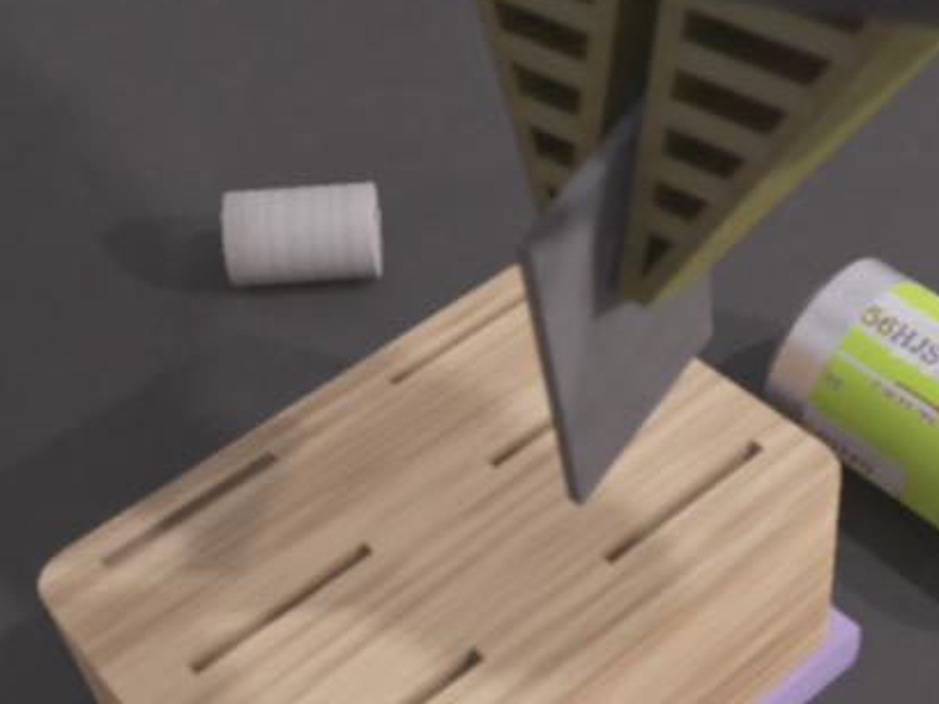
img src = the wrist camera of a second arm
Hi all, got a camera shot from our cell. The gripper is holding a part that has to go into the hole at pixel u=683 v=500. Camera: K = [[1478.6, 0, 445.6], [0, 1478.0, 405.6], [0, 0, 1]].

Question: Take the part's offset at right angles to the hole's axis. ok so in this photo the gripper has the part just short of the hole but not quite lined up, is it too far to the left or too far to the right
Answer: too far to the left

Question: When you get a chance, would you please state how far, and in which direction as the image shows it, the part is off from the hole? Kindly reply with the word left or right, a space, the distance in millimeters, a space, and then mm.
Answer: left 5 mm

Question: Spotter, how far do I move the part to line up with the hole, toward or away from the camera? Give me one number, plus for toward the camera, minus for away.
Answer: -9 mm

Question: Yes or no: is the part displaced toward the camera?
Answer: Yes

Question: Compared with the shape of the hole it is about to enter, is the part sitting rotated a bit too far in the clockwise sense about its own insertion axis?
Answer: No

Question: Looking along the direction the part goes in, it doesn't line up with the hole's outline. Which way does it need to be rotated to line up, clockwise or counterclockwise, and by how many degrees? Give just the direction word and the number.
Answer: clockwise 13

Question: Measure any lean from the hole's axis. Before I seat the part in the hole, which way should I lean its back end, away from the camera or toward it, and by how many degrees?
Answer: Away from the camera, by 12 degrees.
